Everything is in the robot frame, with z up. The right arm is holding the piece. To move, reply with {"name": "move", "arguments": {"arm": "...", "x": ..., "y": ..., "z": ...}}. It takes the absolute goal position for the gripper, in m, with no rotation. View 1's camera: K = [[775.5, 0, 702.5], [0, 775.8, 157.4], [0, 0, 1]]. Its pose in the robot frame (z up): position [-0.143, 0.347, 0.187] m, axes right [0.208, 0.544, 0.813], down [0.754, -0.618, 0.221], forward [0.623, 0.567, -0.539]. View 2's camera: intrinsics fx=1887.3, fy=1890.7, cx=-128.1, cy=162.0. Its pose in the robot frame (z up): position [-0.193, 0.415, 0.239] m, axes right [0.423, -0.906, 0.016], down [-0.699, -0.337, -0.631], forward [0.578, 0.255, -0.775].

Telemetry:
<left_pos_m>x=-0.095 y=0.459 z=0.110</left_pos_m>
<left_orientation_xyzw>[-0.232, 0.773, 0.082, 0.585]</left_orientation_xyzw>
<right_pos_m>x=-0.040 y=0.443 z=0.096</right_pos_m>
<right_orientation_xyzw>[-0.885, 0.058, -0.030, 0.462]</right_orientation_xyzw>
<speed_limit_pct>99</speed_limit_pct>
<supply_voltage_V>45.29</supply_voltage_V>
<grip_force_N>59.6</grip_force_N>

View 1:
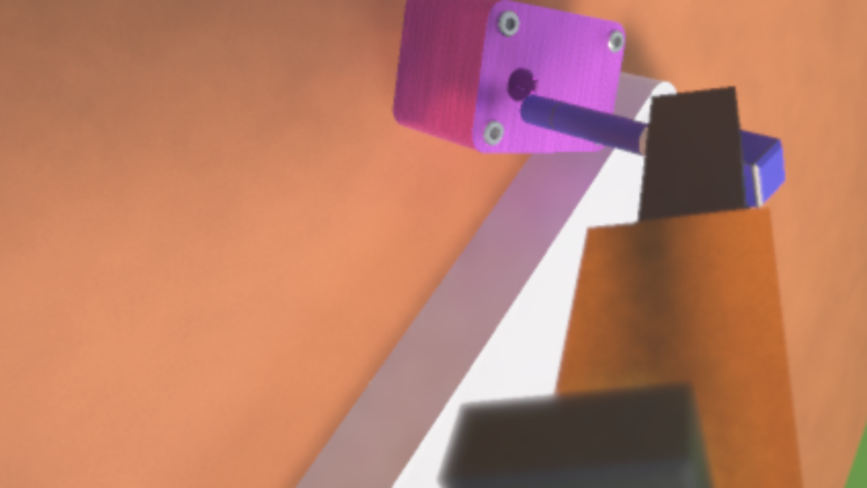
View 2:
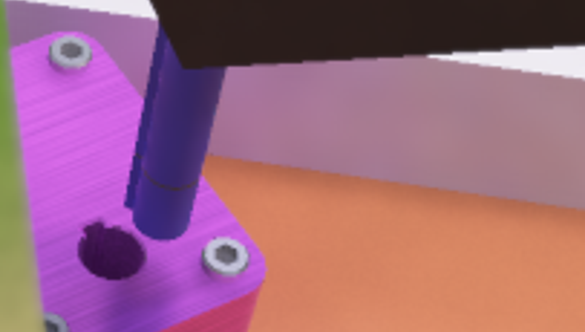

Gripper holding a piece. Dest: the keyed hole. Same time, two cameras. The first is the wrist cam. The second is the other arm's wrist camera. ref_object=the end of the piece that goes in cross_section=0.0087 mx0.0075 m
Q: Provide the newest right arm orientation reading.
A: [-0.885, 0.058, -0.030, 0.462]
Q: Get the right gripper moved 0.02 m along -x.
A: {"name": "move", "arguments": {"arm": "right", "x": -0.060, "y": 0.443, "z": 0.096}}
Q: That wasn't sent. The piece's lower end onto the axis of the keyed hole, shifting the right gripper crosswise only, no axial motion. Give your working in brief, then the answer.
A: Now at x=-0.040 y=0.443 z=0.096
Move by x=-0.003 y=0.005 z=0.000
x: -0.040 - 0.003 = -0.043
y: 0.443 + 0.005 = 0.448
z: 0.096 + 0.000 = 0.096
Answer: {"name": "move", "arguments": {"arm": "right", "x": -0.043, "y": 0.448, "z": 0.096}}
